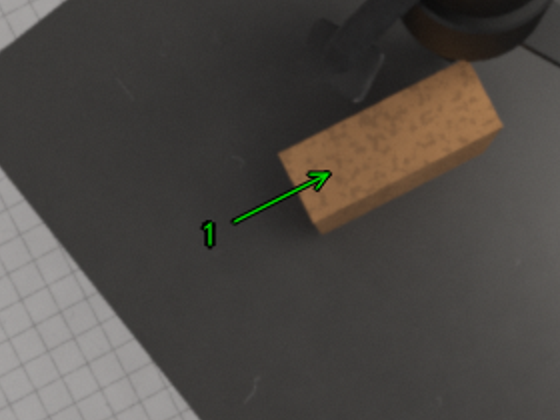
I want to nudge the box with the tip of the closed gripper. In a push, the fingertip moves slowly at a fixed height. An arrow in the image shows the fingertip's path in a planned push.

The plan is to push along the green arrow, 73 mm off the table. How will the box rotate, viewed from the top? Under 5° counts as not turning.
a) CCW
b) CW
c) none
c
